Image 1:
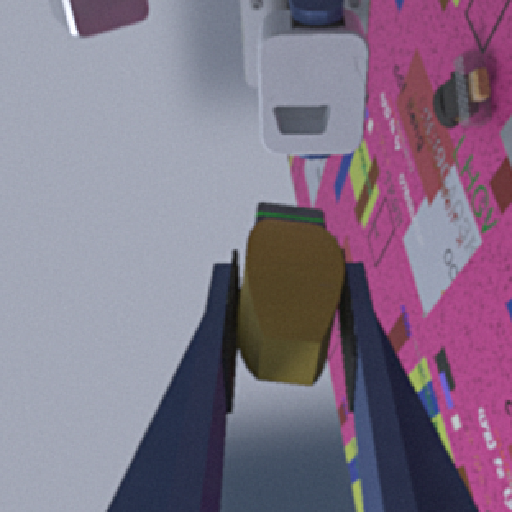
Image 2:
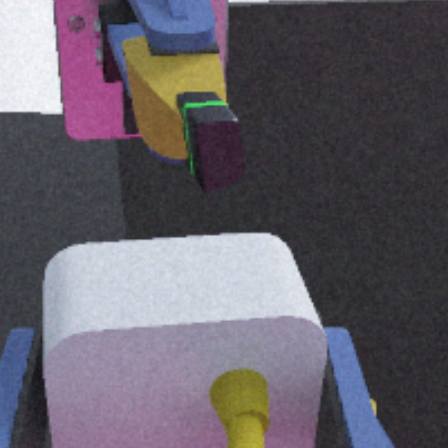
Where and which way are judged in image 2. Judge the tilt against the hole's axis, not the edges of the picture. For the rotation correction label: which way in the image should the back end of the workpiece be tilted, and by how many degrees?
Right, 8.9°

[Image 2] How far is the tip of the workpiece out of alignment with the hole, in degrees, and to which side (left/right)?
8.9 degrees, right

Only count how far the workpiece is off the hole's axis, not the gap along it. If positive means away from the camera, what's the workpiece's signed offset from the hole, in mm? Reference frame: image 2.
-1.8 mm

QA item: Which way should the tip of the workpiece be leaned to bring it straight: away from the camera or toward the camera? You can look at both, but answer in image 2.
The tip should be leaned 3.1° toward the camera.

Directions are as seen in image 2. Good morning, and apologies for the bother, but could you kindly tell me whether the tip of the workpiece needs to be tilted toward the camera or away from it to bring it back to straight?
Toward

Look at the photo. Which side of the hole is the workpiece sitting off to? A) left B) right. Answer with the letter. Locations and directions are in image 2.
B

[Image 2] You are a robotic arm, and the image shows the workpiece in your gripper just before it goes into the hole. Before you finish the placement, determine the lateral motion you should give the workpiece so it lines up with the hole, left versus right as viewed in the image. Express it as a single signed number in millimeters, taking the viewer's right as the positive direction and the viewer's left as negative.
-7.7 mm
